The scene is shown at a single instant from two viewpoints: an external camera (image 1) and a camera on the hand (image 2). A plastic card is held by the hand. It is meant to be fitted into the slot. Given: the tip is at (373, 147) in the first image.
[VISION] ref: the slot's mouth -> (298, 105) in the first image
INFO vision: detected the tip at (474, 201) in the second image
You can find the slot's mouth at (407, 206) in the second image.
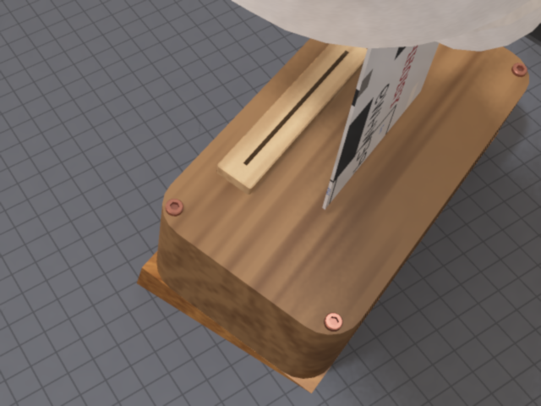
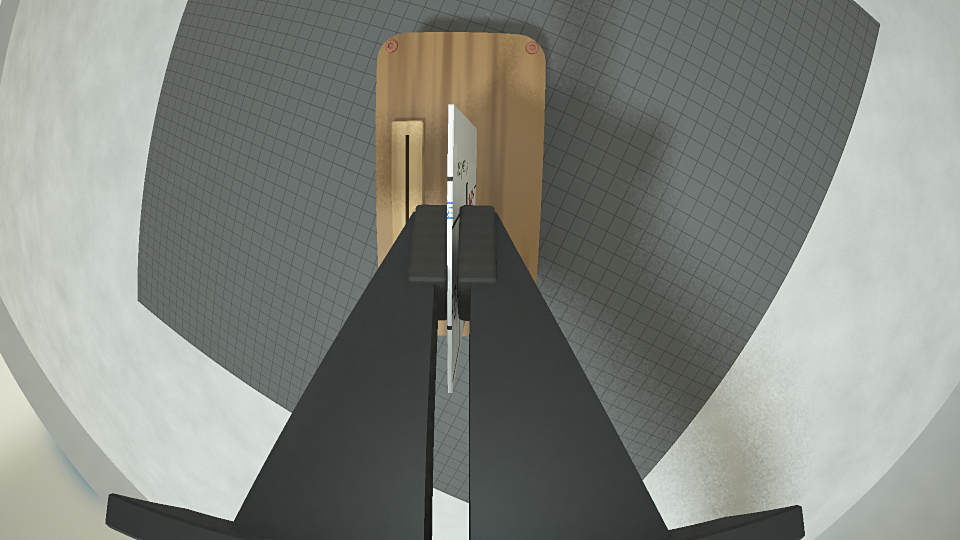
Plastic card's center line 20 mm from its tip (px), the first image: (388, 105)
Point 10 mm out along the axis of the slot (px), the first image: (304, 84)
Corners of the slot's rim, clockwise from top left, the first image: (344, 52), (347, 54), (248, 163), (245, 160)
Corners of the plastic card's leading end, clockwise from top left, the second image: (474, 132), (477, 132), (474, 266), (471, 266)
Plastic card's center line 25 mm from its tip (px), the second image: (470, 210)
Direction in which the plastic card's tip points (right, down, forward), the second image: [0.04, -0.28, 0.96]
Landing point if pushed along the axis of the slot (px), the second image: (474, 201)
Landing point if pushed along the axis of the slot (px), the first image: (373, 147)
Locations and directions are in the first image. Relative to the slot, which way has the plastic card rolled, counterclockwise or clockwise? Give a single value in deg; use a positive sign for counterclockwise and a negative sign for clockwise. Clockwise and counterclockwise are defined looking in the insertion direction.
0
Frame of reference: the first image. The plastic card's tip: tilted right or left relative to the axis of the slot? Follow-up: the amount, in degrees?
4° right
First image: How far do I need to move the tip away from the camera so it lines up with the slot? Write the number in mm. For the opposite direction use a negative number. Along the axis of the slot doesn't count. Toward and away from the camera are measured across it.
4.7
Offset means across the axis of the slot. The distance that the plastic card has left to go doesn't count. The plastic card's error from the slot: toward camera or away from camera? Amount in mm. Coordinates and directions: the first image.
Toward camera, 4.7 mm.
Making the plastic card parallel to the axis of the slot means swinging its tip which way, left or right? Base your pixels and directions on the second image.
Left
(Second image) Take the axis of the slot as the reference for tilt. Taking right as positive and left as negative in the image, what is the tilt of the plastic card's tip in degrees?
4°
